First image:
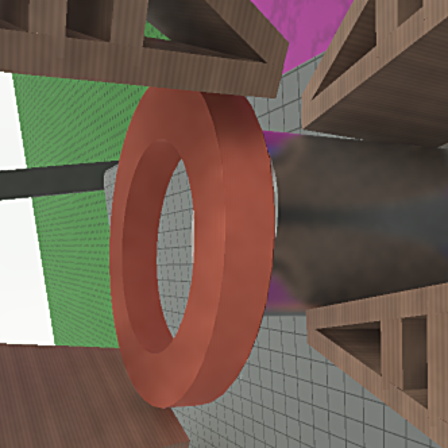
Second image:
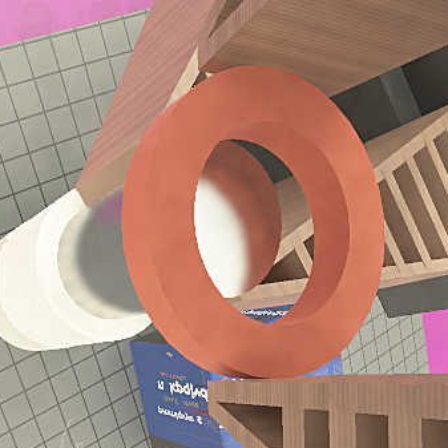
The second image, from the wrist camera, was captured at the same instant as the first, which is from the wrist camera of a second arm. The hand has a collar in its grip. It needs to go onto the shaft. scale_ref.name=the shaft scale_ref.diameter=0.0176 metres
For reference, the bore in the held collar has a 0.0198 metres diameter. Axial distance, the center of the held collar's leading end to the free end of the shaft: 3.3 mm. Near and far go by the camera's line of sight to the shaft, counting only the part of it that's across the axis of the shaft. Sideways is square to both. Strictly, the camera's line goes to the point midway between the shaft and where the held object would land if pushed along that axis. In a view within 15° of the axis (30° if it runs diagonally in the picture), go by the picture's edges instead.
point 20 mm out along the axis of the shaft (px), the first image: (21, 218)
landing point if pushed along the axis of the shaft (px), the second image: (222, 242)
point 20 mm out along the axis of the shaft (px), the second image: (407, 145)
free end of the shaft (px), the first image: (227, 226)
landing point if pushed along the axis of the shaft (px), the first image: (222, 252)
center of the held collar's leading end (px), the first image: (192, 252)
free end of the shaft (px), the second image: (221, 218)
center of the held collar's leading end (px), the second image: (244, 234)
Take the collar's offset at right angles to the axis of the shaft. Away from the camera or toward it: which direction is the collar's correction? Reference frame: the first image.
Toward the camera.
